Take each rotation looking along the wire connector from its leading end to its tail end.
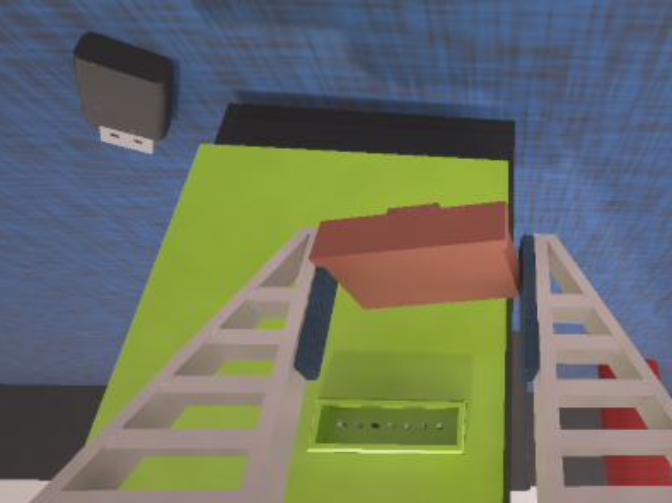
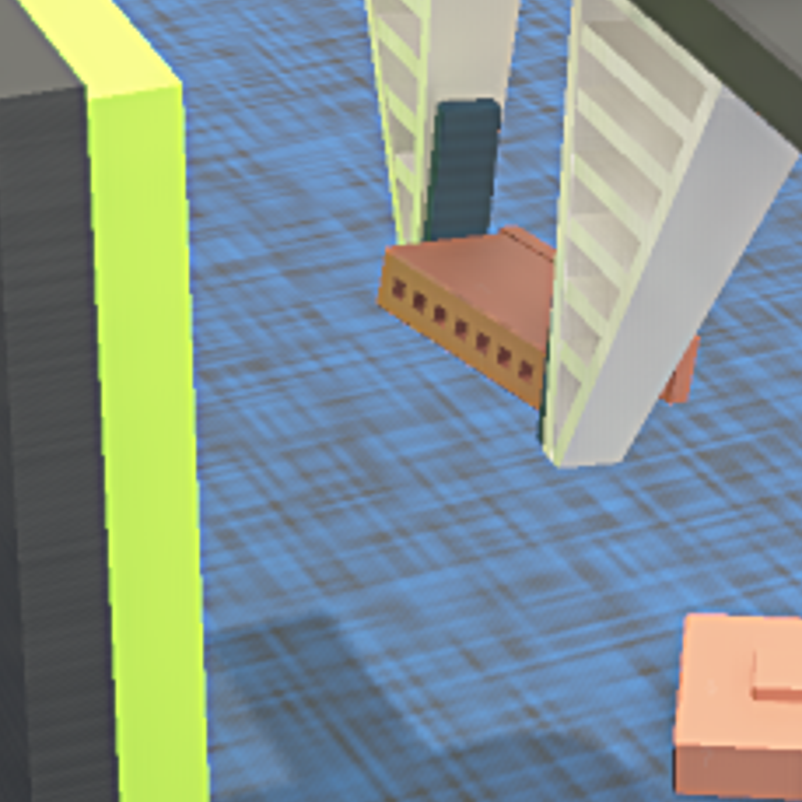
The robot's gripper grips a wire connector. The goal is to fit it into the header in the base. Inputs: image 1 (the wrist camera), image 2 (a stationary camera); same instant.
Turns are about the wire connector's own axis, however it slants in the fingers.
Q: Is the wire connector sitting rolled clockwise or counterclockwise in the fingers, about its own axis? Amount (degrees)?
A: 2° counterclockwise
